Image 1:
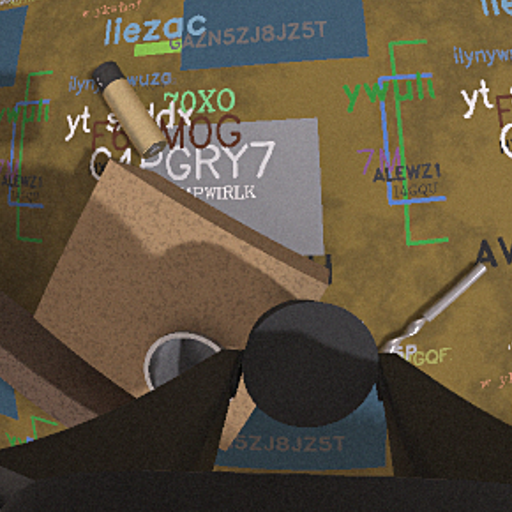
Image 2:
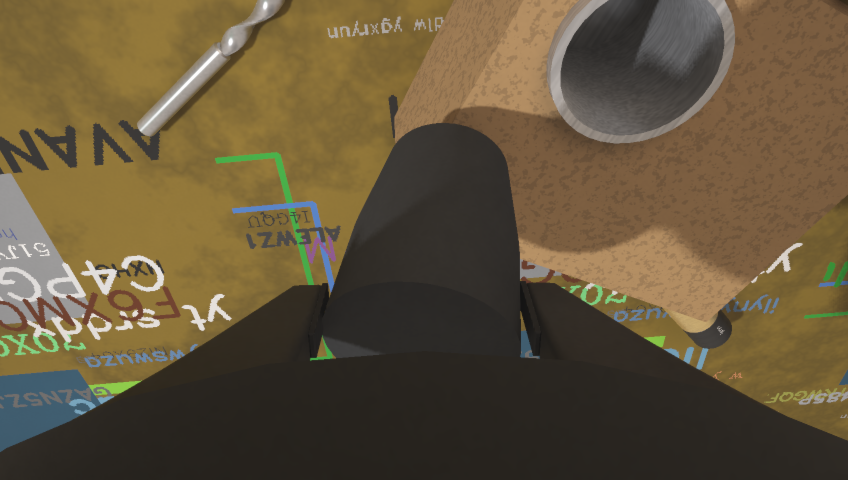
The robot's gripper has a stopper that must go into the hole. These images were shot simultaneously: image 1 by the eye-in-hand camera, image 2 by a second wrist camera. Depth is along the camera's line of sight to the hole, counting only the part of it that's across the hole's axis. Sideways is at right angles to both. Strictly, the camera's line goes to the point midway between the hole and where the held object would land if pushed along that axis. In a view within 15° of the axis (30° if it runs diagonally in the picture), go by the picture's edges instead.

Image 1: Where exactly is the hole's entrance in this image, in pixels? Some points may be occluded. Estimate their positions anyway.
[188, 376]

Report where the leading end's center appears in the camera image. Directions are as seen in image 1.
[293, 338]

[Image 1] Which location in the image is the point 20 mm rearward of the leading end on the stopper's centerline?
[300, 350]

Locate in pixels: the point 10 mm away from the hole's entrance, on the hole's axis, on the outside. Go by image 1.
[178, 386]

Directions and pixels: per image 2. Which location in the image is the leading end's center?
[447, 171]

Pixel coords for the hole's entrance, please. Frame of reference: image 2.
[641, 65]

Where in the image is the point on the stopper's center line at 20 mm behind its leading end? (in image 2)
[435, 246]

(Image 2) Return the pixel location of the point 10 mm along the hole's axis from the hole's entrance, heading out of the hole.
[659, 91]

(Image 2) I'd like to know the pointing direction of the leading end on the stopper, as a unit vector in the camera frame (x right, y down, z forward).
[0.14, -0.74, 0.66]

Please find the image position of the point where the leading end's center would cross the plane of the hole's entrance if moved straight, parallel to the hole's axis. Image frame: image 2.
[446, 160]

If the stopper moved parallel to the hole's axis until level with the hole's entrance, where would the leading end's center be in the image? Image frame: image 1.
[294, 335]

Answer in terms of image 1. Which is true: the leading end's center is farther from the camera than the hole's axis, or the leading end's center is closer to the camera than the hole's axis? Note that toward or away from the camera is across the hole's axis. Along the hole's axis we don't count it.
closer

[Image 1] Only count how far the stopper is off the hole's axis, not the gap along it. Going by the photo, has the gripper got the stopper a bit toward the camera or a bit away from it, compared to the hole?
A bit toward the camera, 34.4 mm.

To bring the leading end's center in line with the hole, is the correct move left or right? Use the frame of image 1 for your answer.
left

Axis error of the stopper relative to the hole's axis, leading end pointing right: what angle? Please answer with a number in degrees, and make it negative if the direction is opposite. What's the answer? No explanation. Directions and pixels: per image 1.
-6

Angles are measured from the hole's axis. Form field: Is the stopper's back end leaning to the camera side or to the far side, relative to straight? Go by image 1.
The back end leans 12° to the camera side.

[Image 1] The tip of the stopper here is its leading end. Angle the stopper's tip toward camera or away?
toward
